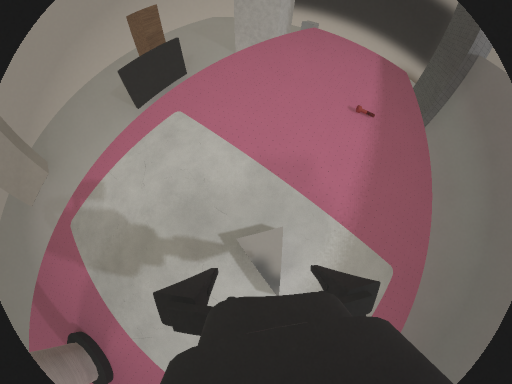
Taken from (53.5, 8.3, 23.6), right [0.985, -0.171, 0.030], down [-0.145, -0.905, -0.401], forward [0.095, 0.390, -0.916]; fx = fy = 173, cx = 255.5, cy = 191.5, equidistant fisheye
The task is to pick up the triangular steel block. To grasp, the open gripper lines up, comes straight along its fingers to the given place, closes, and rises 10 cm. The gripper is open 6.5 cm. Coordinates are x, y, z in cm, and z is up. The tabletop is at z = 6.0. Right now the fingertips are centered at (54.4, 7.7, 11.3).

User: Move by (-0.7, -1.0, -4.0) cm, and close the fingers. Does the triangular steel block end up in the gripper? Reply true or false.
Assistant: true

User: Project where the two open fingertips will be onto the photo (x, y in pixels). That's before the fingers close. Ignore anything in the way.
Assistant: (220, 279) and (291, 278)

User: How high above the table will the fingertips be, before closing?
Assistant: 1.3 cm
